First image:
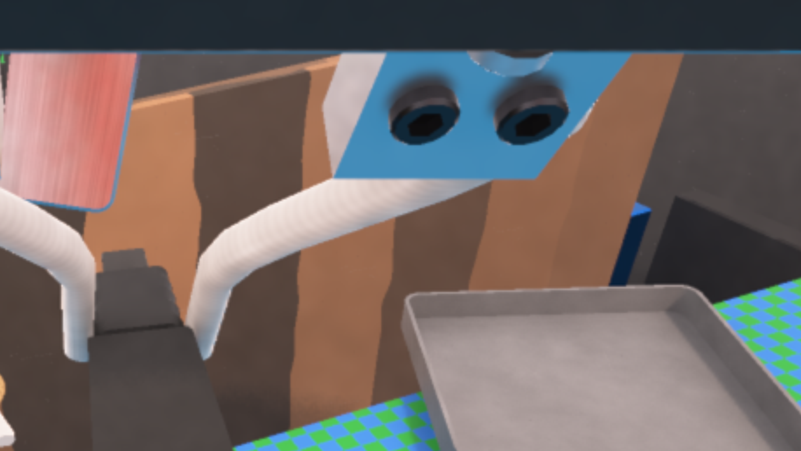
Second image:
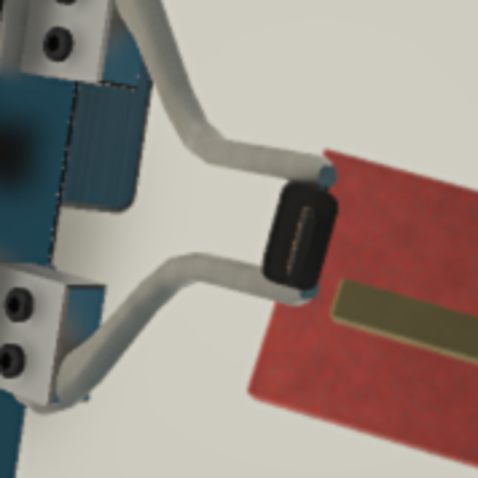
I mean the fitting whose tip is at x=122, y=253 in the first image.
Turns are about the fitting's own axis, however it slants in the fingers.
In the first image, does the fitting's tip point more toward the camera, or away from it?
Away
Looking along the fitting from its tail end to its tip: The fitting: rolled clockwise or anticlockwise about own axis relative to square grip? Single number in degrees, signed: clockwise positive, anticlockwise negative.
-6
